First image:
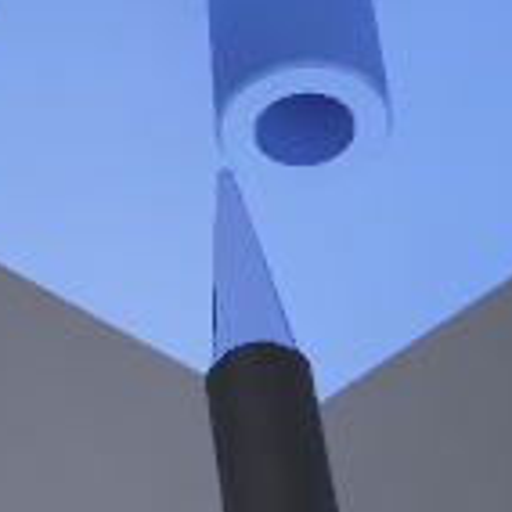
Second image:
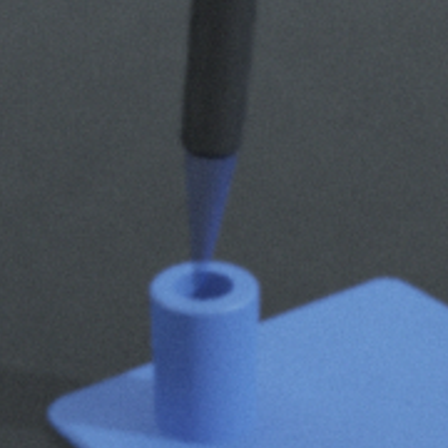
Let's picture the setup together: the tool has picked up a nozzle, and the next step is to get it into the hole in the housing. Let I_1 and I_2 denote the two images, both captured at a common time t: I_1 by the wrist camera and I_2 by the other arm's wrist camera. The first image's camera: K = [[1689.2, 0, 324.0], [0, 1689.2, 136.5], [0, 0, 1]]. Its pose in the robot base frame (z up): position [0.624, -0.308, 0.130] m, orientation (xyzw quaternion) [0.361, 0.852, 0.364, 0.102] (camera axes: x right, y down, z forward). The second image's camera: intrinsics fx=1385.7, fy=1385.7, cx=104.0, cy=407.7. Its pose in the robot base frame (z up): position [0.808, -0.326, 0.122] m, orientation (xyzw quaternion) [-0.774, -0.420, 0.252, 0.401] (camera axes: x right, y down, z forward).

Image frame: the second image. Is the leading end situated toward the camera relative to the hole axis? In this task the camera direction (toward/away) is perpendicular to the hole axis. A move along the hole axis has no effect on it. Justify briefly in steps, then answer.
The second image: leading end at (198, 284), hole at (203, 285)
The first image: leading end at (224, 172), hole at (304, 130)
Let g be the gap along the axis, d the offset away from the second image's camera, and s the offset to the right in the second image
s ≈ -0.6 mm
In the second image it looks 0.1 mm out along the axis: 0.88 g + 0.48 d = 0.1
In the first image it looks -6.3 mm across the axis (right is positive): 1.0 d + 0.09 s = -6.3
Solving: g = 3.5 mm, d = -6.2 mm
Answer: Yes
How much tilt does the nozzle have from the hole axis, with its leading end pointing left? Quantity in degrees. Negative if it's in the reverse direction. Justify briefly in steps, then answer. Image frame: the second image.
Leading end at (198, 284)
30 mm back along its center line: (221, 38)
If it were straight, that would be at (194, 42)
The difference has a component of 27.0 px right
At about 9.13 px/mm, that's 27.0 / 9.13 = 3.0 mm
Its tail end leans asin(3.0 / 30) = 6° that way, so its leading end points left
Answer: 6
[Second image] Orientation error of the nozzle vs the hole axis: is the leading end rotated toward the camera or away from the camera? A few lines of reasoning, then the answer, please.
If it were straight, the nozzle would be seen about 61° from end-on
It's seen about 65° from end-on
Its tail end leans 65 - 61 = 4° away from the camera, so its leading end points toward the camera
Answer: Toward
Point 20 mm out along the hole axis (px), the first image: (328, 336)
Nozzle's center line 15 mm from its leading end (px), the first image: (252, 339)
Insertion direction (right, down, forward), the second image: [0.05, 0.83, 0.55]
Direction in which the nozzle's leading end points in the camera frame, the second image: [-0.05, 0.86, 0.50]
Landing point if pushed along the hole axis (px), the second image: (199, 310)
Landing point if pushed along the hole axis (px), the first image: (222, 139)
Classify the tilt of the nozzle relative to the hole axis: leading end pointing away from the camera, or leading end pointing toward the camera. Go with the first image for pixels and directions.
Toward
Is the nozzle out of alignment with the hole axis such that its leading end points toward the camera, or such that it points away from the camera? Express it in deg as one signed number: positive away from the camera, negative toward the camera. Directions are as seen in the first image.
-5
